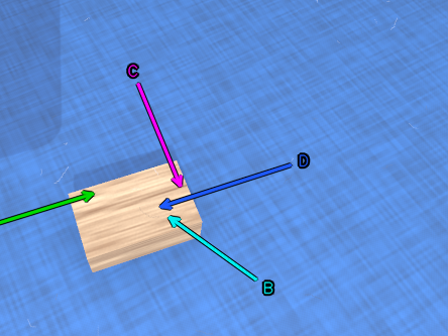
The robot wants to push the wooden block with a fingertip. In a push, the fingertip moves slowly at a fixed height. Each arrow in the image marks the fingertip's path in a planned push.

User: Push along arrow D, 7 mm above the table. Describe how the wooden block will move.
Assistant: It slides along with almost no turn.
